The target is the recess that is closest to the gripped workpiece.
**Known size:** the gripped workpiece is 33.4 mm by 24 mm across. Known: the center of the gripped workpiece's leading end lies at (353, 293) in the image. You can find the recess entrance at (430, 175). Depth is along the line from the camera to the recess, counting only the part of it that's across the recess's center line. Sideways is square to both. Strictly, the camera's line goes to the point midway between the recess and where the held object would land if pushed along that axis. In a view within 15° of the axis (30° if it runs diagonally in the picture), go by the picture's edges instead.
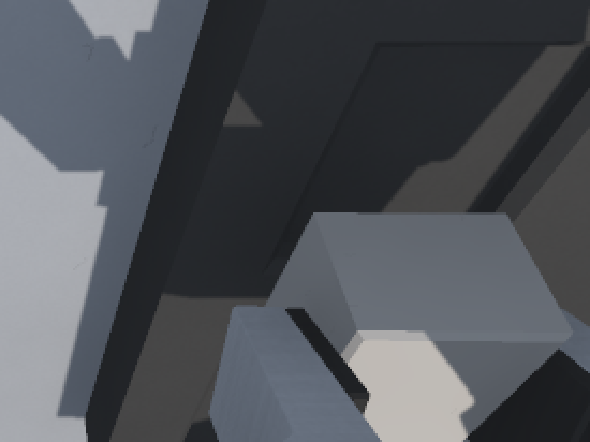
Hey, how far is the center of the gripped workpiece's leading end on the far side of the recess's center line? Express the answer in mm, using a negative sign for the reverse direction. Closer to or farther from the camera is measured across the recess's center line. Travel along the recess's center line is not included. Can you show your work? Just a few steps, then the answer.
Leading end at (353, 293), recess at (430, 175)
Gap along the axis ≈ 12.0 mm
Pushed straight in, it lands at (329, 232)
Its miss has a component of 14.5 px away from the camera
Scale that way ≈ 4.37 px/mm
Offset = 14.5 / 4.37 = 3.3 mm
Final answer: +3.3
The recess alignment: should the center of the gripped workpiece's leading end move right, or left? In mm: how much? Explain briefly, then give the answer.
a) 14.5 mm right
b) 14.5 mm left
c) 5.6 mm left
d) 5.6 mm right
Leading end at (353, 293), recess at (430, 175)
Gap along the axis ≈ 12.0 mm
Pushed straight in, it lands at (329, 232)
Its miss has a component of 115.1 px left
Scale that way ≈ 7.94 px/mm
Offset = 115.1 / 7.94 = 14.5 mm
Final answer: a
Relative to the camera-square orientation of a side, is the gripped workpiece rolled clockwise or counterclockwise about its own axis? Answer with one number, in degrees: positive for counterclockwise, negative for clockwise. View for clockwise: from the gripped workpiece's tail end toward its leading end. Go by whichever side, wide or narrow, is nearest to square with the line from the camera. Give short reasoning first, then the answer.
Across its leading end, its midline runs from (273, 292) to (432, 294)
Square to the camera, that would run from (272, 319) to (441, 265)
So it's rolled about 33° clockwise
Final answer: -33
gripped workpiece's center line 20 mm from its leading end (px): (398, 412)
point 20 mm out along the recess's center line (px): (486, 284)
